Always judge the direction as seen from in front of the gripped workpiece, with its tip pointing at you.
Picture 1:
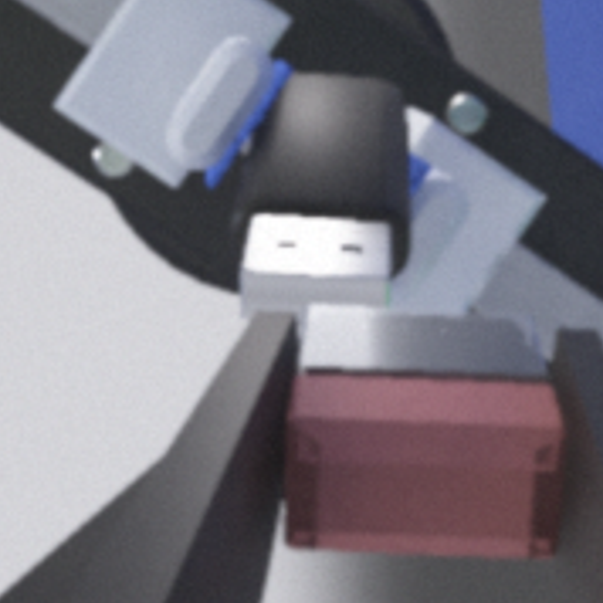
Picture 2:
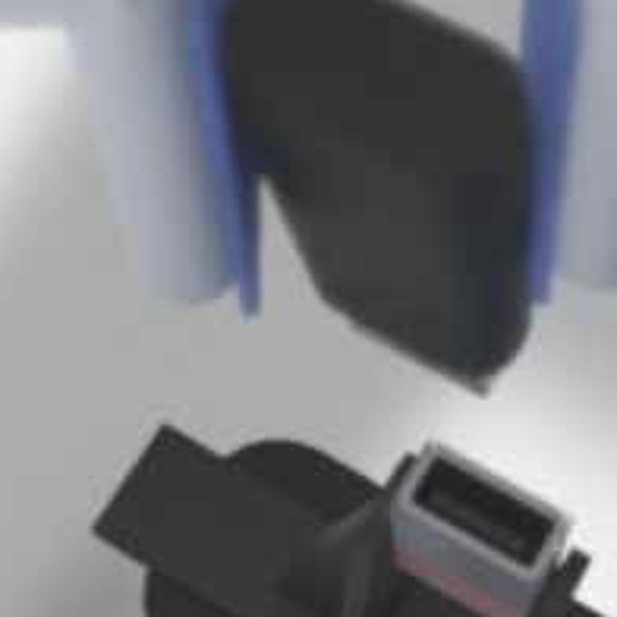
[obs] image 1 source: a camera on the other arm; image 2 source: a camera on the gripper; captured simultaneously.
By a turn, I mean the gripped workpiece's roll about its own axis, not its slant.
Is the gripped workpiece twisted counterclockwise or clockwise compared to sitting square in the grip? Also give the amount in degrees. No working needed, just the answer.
Counterclockwise, 31 deg

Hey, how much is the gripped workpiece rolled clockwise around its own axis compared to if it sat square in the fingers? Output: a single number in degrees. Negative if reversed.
-31

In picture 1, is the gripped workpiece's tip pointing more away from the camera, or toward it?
Toward
